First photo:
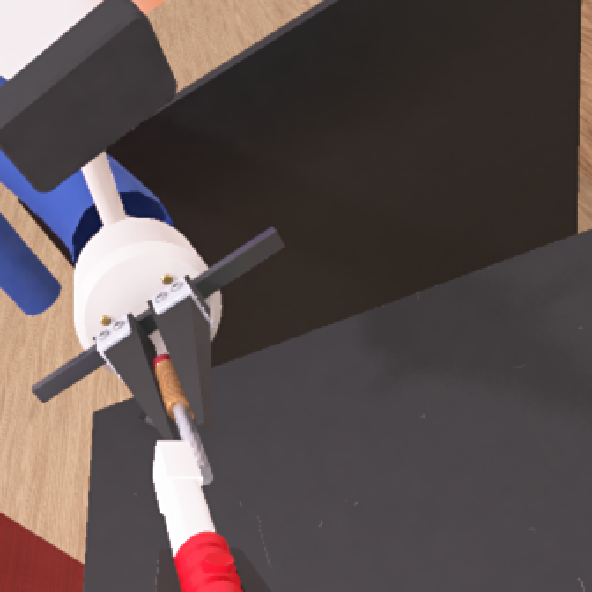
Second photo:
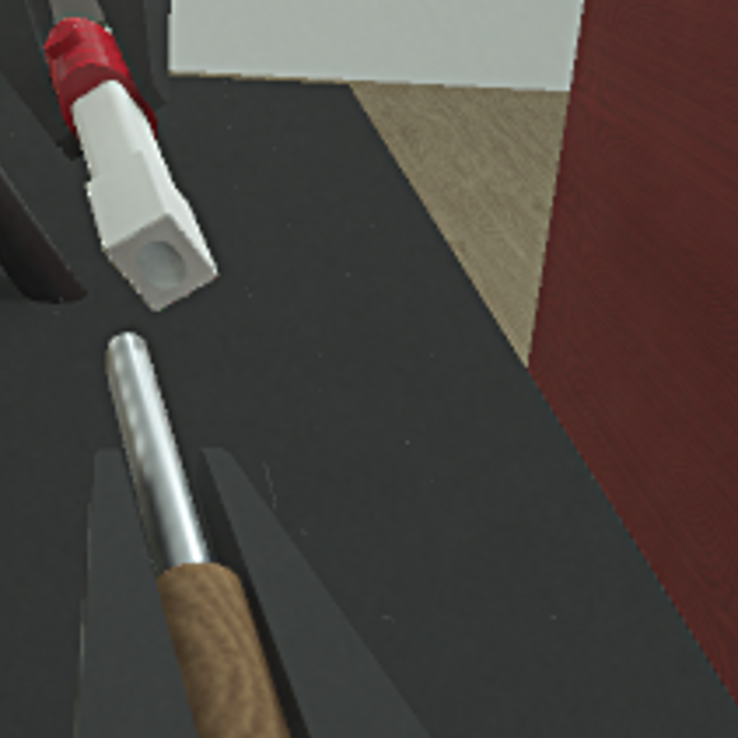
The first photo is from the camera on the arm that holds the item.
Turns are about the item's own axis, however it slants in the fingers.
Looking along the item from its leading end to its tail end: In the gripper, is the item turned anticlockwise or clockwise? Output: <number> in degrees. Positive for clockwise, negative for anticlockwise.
-1

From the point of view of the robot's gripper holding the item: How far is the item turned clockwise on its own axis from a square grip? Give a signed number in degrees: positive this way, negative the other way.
1

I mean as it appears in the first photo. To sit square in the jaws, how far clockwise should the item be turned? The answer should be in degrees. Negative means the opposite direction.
-1
